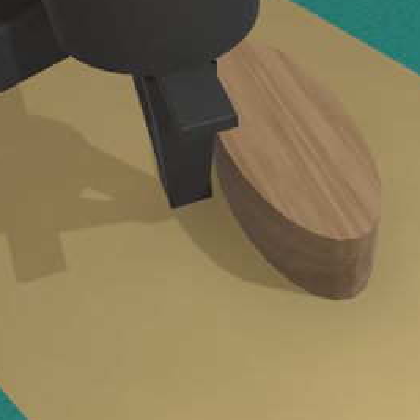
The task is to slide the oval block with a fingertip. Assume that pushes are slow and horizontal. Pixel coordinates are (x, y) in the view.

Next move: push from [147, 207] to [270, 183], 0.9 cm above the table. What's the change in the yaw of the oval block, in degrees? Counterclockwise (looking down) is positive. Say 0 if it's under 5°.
0
